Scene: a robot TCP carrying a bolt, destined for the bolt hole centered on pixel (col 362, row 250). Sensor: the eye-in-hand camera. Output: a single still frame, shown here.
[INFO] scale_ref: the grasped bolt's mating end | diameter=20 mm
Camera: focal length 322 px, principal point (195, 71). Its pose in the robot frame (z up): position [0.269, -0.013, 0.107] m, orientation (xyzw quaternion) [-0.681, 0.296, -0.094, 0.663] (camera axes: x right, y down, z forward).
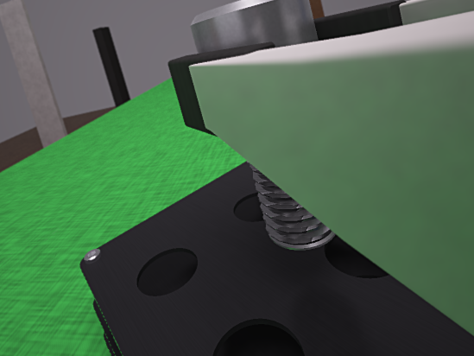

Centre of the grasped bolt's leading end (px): (301, 228)
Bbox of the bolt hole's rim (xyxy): [324, 227, 404, 278]
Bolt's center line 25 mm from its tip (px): (280, 145)
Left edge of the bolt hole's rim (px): (324, 252)
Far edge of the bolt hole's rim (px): (354, 227)
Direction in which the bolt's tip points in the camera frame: [0.26, 0.96, 0.10]
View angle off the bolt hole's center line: 52.1 degrees
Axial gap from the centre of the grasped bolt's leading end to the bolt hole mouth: 1.37 cm
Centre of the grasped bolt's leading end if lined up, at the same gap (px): (352, 207)
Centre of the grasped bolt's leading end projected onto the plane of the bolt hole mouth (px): (312, 271)
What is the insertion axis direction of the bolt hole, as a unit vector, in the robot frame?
[0.00, 0.00, -1.00]
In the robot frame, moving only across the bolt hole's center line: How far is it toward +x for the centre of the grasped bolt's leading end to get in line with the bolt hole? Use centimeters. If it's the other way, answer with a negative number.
1.55
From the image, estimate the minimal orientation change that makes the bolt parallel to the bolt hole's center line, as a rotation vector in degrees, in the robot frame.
[0, 0, 0]
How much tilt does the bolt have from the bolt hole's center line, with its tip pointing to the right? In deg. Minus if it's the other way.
0.0
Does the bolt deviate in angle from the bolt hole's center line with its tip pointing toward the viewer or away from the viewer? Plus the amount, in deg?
Toward, 0.1 degrees
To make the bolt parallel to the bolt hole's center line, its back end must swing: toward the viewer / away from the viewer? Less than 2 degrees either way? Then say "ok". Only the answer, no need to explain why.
ok
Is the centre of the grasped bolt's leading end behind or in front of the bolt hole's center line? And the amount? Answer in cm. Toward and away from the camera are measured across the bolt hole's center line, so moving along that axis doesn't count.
In front, 0.73 cm
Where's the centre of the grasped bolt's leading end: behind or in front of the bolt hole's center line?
In front
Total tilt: 0.1 degrees
